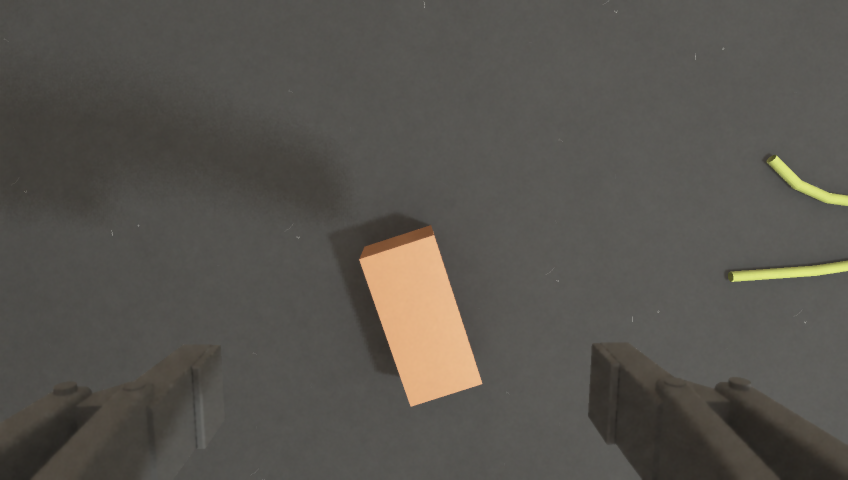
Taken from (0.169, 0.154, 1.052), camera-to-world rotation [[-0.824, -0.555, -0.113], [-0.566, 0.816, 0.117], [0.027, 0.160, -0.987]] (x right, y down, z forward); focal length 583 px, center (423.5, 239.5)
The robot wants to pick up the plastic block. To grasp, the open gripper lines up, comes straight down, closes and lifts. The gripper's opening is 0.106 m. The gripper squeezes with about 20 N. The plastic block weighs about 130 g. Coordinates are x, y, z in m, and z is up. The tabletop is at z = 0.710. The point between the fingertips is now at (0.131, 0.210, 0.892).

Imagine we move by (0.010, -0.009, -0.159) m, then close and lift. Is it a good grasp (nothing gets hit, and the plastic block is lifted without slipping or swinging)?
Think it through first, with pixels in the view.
Open fingertips: (306, 244) and (497, 244)
Their height above the table: 0.023 m
Way in: clear.
The fingers overlap it by 0.016 m from their tips.
Width at the pads: 0.045 m
Once gripped, the pads press on it about 10° from head-on.
Weight: about 130 g
Center of mass: (421, 312), 0.039 m horizontally from the middle of where it's gripped
The pads can hold that.
Answer: Yes
